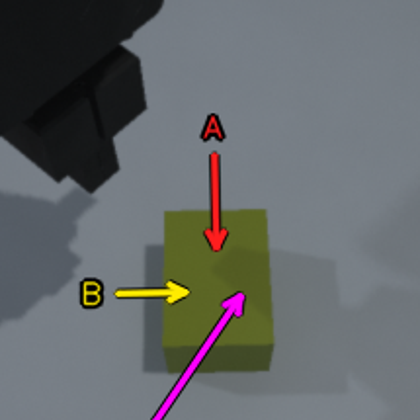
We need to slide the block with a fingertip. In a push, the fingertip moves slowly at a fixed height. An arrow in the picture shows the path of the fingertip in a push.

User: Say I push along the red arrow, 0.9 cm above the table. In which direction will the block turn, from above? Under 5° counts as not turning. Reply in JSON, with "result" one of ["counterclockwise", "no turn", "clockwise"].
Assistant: {"result": "no turn"}

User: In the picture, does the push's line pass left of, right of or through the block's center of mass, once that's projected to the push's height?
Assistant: Through it

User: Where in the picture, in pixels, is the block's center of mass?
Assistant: (217, 291)

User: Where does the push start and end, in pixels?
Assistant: From (214, 155) to (216, 247)
